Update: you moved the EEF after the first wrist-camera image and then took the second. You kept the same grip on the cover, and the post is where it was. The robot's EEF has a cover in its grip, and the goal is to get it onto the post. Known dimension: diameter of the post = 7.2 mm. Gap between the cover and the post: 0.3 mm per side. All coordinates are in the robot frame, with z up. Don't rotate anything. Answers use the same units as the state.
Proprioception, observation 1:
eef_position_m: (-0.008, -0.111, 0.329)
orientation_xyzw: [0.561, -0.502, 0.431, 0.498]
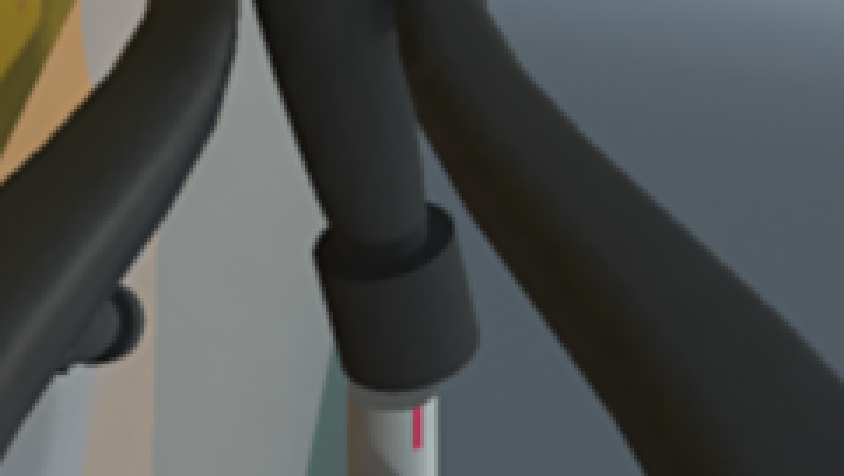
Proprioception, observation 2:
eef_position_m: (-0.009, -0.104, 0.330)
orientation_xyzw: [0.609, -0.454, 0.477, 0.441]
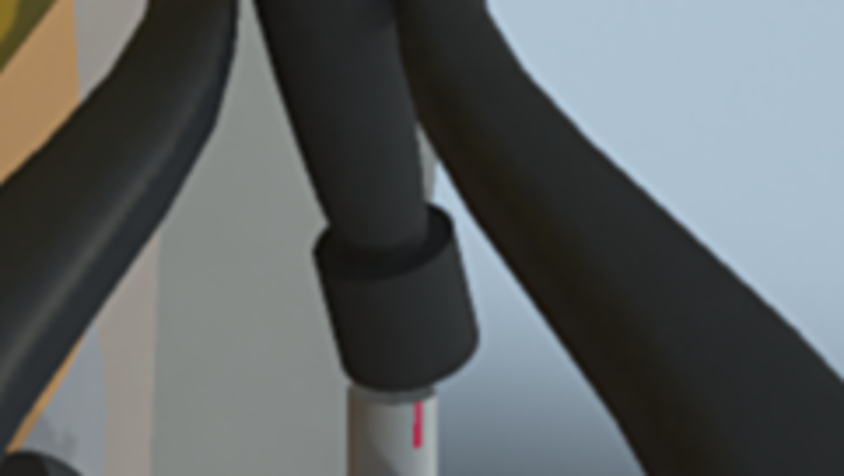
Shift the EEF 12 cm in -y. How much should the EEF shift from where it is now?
(0.000, -0.120, 0.000)
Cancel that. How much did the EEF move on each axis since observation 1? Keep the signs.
(-0.001, 0.007, 0.001)
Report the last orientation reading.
[0.609, -0.454, 0.477, 0.441]
